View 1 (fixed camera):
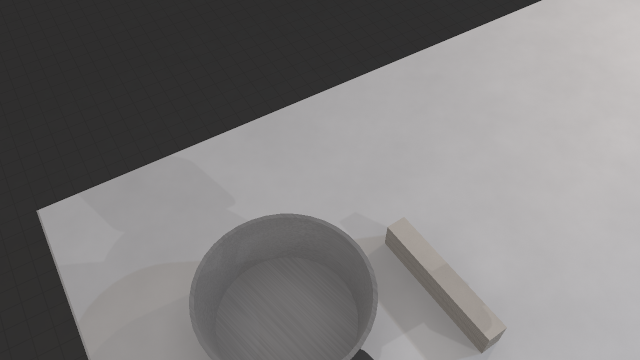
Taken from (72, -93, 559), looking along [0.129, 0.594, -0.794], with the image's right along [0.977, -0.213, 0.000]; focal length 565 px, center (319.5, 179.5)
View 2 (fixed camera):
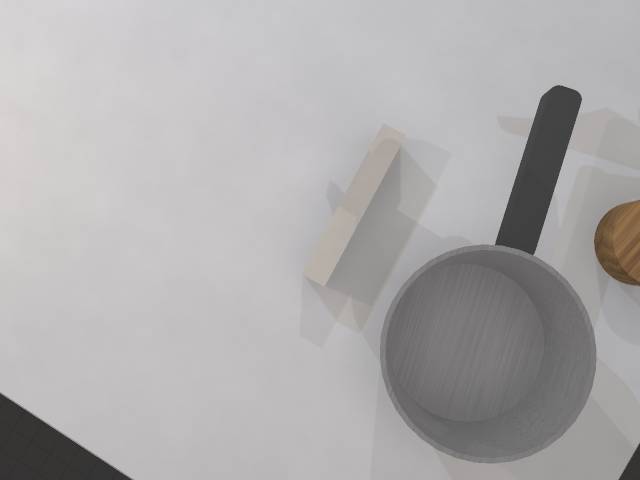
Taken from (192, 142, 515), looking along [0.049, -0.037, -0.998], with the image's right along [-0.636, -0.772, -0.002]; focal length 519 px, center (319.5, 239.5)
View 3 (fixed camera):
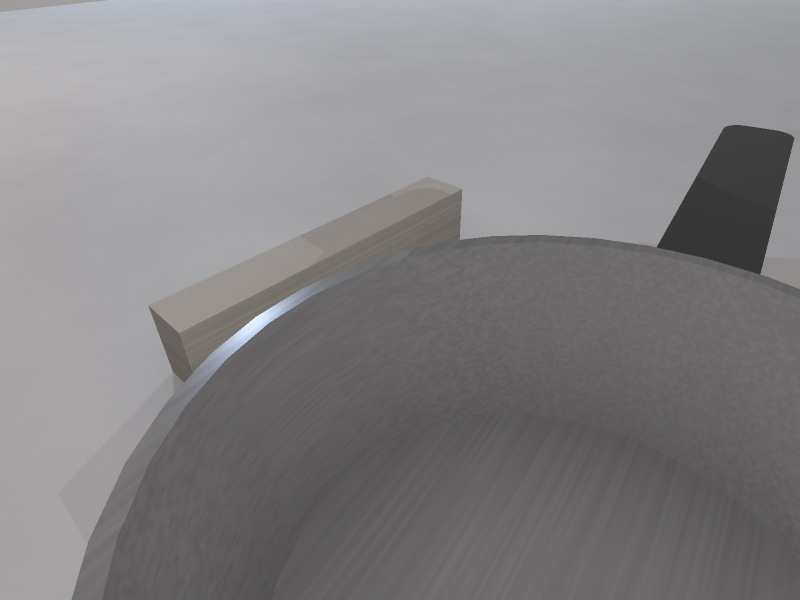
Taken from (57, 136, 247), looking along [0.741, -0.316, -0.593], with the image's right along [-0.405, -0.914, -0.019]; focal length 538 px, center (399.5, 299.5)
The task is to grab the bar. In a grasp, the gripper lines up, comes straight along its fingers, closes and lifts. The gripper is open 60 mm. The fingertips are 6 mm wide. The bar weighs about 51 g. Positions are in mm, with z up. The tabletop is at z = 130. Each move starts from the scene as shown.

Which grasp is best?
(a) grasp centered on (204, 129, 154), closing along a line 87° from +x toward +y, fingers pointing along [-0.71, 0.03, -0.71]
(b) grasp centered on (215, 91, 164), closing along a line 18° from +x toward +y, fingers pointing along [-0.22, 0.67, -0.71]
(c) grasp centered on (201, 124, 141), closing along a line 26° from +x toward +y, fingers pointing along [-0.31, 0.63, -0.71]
(c)

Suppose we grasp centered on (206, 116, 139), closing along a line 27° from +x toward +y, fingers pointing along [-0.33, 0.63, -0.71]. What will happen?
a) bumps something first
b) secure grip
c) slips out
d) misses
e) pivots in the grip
b

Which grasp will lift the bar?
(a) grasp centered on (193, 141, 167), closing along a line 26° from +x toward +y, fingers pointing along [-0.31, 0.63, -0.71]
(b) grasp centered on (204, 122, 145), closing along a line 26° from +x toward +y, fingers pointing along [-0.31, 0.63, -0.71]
(b)

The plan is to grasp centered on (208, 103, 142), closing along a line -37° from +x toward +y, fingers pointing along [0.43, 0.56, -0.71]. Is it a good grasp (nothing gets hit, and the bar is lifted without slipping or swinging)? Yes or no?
No
